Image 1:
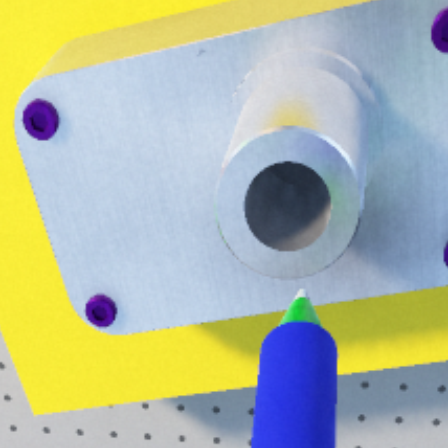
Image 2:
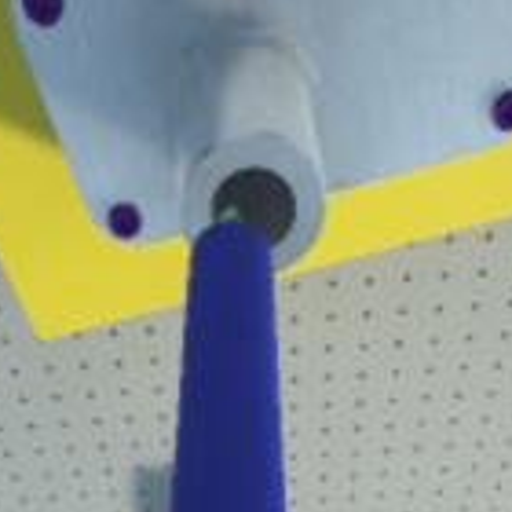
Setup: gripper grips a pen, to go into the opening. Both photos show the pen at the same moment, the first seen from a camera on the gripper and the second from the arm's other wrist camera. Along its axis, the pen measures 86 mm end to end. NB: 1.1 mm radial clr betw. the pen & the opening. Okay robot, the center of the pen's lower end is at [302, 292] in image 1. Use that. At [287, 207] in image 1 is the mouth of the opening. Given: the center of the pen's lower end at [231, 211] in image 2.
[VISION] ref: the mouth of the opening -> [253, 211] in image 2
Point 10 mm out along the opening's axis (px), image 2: [258, 253]
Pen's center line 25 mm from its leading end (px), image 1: [295, 413]
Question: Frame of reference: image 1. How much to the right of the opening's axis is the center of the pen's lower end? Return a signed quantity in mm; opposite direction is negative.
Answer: 4.1
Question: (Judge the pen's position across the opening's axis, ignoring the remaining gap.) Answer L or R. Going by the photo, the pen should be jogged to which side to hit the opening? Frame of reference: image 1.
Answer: L
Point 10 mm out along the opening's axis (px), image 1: [280, 239]
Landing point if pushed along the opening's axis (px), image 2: [227, 165]
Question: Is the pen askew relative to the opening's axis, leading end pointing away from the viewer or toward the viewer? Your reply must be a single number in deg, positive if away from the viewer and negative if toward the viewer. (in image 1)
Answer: -6
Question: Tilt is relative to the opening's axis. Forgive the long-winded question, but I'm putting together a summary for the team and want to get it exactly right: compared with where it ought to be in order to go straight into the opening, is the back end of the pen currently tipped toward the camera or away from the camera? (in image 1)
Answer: Away
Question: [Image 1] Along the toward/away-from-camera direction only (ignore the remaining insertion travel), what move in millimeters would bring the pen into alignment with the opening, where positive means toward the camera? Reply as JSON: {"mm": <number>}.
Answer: {"mm": 5.8}
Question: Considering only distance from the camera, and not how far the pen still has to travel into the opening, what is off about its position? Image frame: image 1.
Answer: It is too far from the camera
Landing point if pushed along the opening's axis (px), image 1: [308, 255]
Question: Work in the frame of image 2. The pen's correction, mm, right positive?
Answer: 2.9 mm
